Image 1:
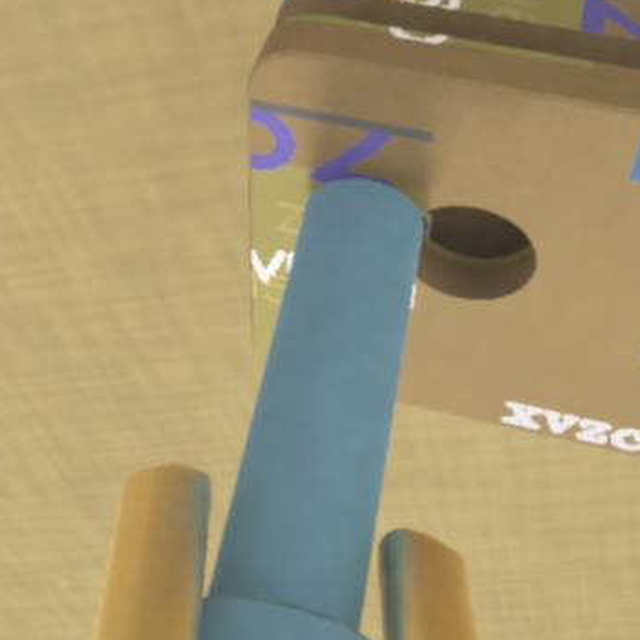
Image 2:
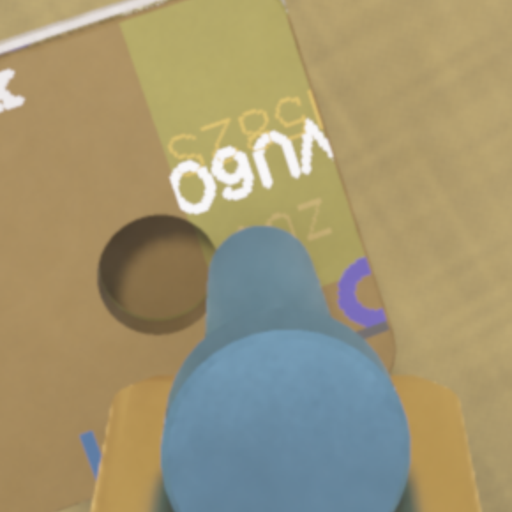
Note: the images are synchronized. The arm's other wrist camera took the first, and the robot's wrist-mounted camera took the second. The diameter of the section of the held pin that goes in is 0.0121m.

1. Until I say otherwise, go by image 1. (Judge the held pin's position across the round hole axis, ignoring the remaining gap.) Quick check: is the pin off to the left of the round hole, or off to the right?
It's off to the left.
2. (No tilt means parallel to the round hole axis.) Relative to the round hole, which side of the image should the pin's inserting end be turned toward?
Right
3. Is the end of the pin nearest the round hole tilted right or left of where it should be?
left
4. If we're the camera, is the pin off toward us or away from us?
toward us
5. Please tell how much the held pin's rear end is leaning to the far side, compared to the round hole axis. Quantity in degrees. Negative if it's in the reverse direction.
3
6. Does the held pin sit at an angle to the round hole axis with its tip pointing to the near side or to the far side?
near side
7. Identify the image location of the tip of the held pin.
[364, 213]
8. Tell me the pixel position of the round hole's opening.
[467, 254]
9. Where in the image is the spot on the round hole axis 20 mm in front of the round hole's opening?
[434, 415]
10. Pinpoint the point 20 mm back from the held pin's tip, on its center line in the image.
[330, 381]
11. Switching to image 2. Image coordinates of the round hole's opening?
[159, 275]
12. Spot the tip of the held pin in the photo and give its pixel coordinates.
[261, 276]
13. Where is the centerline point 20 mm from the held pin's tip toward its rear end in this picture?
[268, 327]
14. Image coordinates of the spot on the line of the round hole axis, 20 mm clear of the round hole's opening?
[163, 334]
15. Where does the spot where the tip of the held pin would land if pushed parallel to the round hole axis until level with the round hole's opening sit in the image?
[260, 274]
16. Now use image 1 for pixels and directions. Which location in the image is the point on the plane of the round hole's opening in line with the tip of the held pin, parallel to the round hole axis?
[366, 207]
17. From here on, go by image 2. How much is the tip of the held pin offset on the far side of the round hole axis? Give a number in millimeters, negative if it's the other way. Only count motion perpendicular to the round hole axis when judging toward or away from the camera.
2.8
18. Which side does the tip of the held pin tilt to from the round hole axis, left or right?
right
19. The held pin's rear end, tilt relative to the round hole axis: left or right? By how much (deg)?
4 deg left
